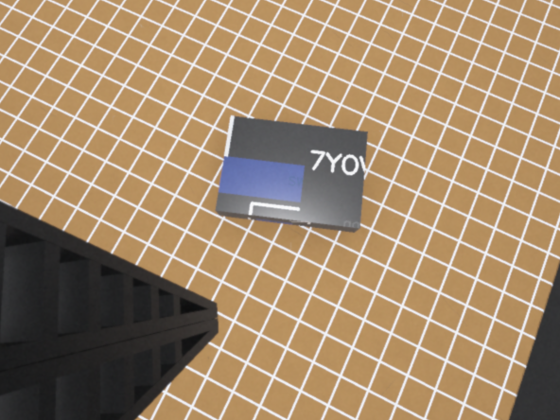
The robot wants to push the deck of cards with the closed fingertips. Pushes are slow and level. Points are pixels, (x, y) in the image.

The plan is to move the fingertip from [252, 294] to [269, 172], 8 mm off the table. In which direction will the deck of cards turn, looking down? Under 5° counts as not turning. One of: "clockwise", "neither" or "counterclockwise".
clockwise
